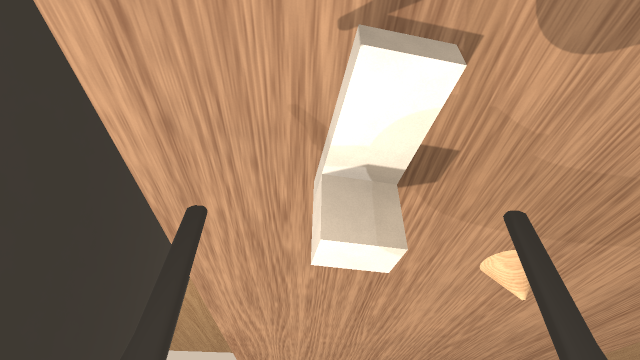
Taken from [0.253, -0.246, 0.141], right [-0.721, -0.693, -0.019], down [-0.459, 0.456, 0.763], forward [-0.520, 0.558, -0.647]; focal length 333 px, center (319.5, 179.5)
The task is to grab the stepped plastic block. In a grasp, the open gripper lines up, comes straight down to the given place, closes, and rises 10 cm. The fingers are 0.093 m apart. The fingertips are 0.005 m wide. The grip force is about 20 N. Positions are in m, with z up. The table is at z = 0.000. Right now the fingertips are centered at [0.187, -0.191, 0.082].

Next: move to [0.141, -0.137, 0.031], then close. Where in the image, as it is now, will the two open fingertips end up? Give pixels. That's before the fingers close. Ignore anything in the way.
[252, 207] and [414, 210]

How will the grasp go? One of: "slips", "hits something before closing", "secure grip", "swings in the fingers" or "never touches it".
secure grip
